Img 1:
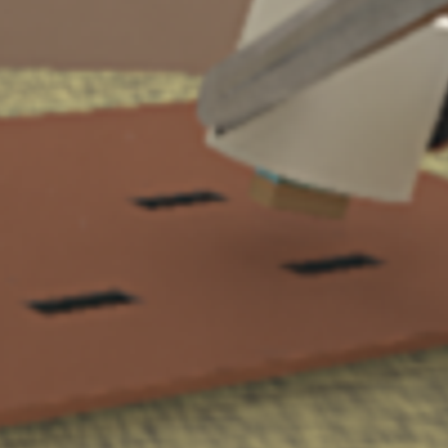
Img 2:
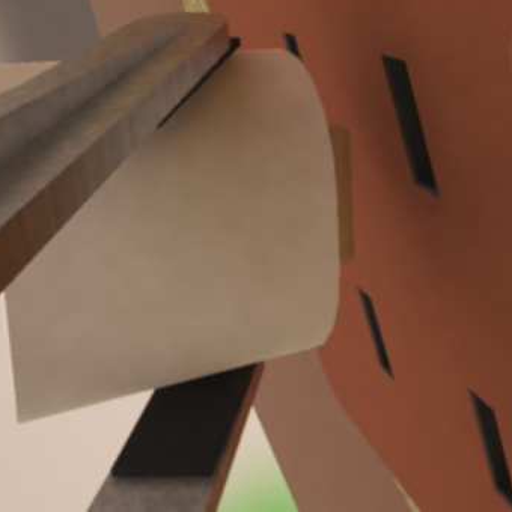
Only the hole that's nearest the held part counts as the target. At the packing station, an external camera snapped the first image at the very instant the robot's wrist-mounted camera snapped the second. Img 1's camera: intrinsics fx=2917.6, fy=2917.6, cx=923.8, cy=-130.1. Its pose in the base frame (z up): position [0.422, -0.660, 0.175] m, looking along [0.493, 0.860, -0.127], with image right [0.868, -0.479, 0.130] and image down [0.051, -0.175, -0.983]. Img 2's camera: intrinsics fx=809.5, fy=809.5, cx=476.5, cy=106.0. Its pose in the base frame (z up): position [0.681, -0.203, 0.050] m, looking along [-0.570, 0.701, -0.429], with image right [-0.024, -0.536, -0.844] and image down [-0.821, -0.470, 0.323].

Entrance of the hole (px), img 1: (333, 264)
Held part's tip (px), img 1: (295, 208)
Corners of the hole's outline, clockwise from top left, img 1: (280, 265), (361, 253), (385, 263), (304, 275)
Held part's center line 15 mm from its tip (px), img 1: (319, 137)
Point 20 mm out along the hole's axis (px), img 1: (344, 167)
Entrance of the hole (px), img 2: (410, 125)
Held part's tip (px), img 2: (342, 188)
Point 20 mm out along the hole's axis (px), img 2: (280, 174)
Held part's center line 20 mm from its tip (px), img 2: (204, 210)
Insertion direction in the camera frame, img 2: [0.84, -0.32, 0.43]
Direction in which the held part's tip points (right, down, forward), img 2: [0.84, -0.09, 0.53]
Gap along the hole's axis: 10.9 mm
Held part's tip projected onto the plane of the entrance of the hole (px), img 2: (407, 162)
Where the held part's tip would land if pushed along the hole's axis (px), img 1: (289, 261)
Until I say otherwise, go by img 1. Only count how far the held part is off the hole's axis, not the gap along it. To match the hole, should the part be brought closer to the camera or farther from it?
Farther
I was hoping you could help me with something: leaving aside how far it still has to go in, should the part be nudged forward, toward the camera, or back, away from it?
back
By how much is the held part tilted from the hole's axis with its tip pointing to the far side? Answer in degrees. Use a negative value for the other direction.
-7
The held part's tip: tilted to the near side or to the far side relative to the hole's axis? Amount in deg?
7° to the near side
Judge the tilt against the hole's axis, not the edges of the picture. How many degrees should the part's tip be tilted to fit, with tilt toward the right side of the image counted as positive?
13°
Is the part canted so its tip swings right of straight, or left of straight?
Left
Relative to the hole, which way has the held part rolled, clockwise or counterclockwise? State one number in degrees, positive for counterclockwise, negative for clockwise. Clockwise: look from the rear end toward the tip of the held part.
0
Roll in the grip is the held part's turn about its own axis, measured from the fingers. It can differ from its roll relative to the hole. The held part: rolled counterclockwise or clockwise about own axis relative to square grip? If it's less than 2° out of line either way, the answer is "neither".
Counterclockwise
